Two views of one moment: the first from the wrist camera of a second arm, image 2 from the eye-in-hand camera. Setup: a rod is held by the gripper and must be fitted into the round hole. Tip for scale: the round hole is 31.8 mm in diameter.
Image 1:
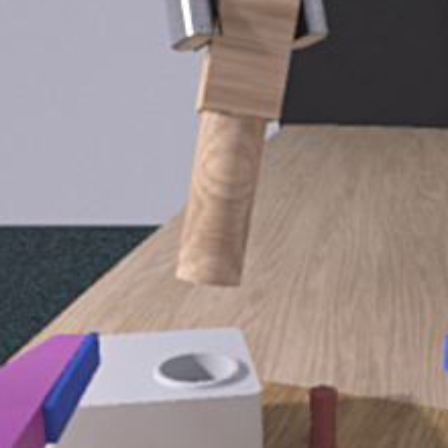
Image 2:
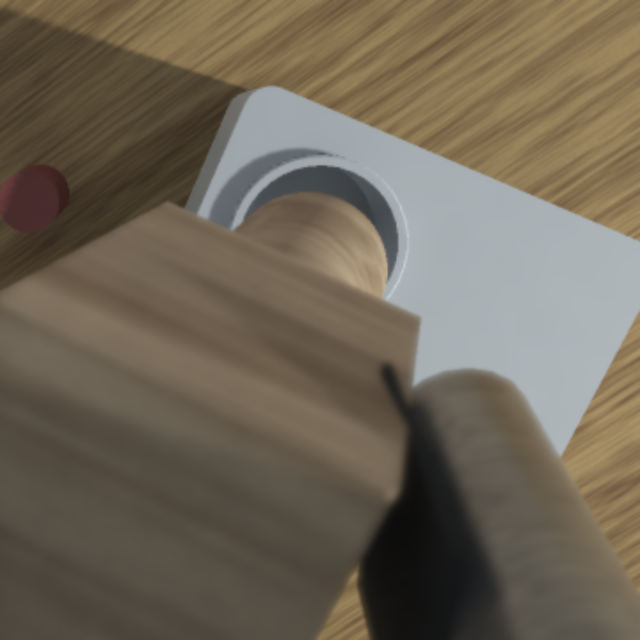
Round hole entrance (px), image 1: (196, 367)
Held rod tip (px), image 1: (208, 280)
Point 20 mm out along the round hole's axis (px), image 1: (194, 322)
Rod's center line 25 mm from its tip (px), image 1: (217, 220)
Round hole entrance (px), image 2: (317, 246)
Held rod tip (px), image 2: (306, 270)
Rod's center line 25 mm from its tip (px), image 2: (286, 300)
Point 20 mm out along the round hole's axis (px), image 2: (332, 258)
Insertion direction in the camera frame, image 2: [0.05, -0.22, 0.97]
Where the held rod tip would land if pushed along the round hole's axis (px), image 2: (282, 246)
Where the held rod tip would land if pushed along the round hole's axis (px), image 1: (211, 363)
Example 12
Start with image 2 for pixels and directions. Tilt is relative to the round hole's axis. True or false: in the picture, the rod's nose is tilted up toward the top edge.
True
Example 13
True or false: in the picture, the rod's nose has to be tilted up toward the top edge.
False
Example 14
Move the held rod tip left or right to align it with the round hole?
Right
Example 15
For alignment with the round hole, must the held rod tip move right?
Yes
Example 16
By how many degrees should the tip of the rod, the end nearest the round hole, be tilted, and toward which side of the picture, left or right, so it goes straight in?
14° to the left
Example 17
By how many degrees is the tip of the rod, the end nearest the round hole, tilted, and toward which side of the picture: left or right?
14° to the right
